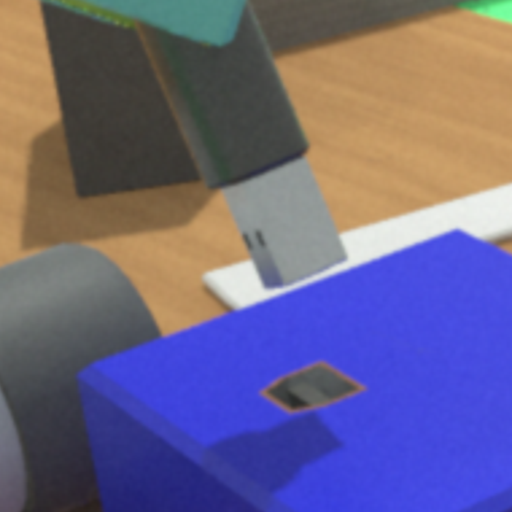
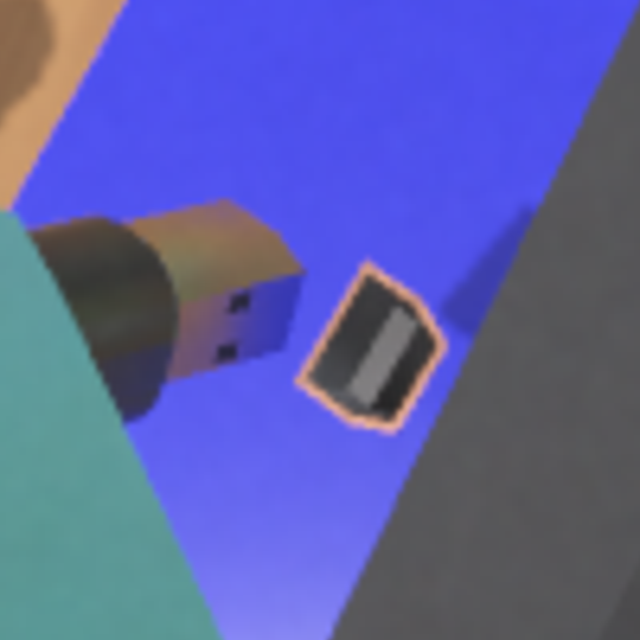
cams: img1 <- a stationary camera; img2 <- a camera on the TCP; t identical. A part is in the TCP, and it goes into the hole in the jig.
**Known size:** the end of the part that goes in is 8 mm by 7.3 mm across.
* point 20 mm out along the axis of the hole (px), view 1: x=283, y=221
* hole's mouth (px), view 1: x=309, y=388
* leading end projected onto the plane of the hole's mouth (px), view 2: x=384, y=326
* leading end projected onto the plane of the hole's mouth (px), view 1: x=322, y=393
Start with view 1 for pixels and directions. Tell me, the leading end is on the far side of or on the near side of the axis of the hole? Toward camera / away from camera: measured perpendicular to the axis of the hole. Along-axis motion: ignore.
near side
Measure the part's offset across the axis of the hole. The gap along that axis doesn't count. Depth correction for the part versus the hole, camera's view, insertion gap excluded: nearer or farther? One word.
farther
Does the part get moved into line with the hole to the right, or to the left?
left
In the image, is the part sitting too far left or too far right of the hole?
Right
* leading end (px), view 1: x=304, y=275
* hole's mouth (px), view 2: x=375, y=354
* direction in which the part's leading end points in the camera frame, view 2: [0.78, -0.11, 0.61]
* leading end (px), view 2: x=256, y=281
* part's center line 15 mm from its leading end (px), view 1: x=248, y=144
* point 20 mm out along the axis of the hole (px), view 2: x=188, y=290
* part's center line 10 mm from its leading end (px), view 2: x=140, y=310
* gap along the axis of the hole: 14.1 mm
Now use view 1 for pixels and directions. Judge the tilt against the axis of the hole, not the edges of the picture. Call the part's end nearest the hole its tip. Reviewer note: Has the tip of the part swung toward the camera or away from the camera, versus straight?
The tip has swung 19° toward the camera.
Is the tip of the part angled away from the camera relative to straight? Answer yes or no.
no
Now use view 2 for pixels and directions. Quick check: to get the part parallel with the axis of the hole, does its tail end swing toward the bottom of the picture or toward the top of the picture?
up
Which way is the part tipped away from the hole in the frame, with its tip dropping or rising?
rising
